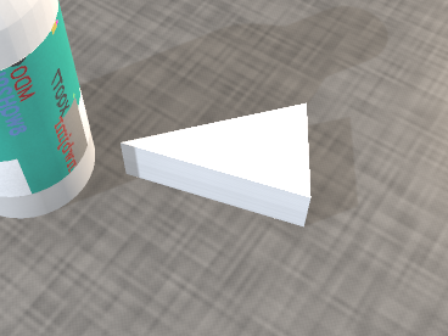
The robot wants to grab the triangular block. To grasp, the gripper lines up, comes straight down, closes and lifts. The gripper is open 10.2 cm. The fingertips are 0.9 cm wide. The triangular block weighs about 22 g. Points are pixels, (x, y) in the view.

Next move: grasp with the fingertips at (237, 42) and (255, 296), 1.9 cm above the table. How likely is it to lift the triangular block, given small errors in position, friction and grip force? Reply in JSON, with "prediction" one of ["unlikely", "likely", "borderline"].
{"prediction": "borderline"}
